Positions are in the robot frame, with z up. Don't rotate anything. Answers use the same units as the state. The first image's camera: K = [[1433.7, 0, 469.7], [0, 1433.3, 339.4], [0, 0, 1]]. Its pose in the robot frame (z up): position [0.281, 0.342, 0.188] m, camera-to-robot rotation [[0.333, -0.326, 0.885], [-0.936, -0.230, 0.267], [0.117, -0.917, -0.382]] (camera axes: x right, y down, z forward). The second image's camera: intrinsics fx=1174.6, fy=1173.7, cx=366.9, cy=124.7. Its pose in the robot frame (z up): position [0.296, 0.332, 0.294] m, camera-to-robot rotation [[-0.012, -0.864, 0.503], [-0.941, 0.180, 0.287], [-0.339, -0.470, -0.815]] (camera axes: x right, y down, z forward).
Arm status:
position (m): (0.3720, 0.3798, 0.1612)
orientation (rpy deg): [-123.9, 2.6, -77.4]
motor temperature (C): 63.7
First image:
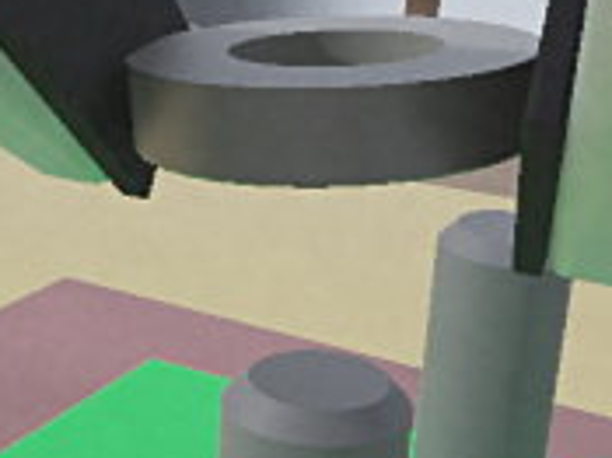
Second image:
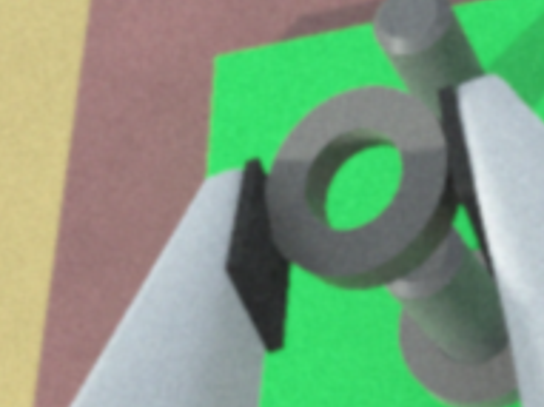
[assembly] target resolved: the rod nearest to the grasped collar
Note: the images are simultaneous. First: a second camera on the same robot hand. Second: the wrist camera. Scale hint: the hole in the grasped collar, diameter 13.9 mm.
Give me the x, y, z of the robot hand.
(0.3720, 0.3798, 0.1612)
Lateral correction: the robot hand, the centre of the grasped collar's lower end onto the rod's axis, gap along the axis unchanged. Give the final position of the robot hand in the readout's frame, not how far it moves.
(0.3713, 0.3796, 0.1612)
